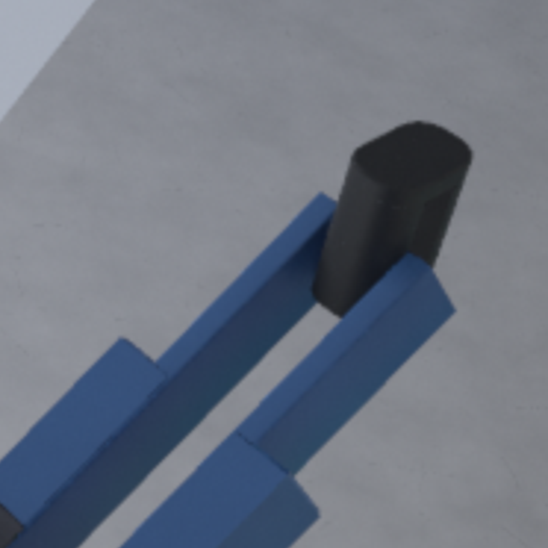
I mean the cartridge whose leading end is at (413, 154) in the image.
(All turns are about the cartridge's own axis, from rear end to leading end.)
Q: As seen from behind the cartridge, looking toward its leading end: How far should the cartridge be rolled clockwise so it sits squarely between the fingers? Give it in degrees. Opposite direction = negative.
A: -6.8

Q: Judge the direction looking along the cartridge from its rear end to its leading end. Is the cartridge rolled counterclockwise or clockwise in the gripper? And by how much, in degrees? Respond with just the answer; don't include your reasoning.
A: 6.8 degrees clockwise

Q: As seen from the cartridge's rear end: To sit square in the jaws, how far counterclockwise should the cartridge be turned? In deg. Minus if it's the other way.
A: +6.8

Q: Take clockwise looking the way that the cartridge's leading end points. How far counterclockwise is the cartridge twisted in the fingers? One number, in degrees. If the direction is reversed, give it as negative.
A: -6.8
